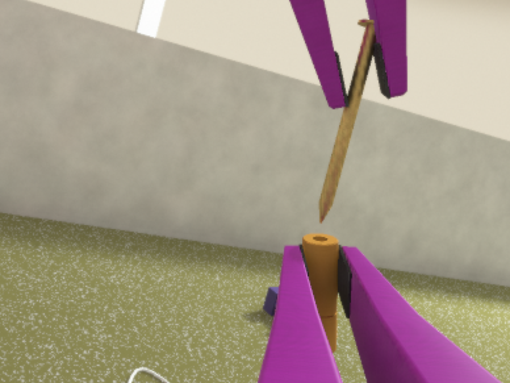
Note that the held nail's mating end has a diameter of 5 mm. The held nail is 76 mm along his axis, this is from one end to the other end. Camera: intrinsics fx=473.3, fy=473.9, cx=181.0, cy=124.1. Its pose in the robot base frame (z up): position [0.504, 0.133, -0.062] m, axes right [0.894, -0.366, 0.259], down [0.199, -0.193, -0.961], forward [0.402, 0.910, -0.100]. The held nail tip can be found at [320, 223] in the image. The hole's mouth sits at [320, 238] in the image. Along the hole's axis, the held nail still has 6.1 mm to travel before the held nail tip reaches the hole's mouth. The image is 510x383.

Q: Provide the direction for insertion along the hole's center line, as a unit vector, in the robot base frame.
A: [0.25, -0.11, -0.96]
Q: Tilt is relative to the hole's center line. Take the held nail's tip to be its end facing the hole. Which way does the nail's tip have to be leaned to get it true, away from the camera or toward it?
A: Away
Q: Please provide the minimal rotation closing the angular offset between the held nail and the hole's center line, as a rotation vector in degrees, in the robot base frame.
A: [-4, -14, 0]
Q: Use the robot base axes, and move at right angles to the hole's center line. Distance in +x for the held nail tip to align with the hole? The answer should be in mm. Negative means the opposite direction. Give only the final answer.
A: 0
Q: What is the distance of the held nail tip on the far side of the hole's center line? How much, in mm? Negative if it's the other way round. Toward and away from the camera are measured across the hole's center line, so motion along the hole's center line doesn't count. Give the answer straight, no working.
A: 0
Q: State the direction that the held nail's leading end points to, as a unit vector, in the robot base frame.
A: [0.02, -0.03, -1.00]
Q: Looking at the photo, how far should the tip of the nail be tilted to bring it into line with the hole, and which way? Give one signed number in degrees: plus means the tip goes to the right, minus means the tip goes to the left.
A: 14°
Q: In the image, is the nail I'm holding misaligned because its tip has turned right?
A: No
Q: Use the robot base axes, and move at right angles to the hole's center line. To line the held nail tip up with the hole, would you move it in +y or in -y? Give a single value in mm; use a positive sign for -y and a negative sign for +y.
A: 0
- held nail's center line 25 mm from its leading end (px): [337, 159]
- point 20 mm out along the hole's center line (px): [320, 186]
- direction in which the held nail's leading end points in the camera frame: [-0.23, 0.97, 0.08]
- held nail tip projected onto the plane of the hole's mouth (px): [320, 238]
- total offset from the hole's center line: 0 mm
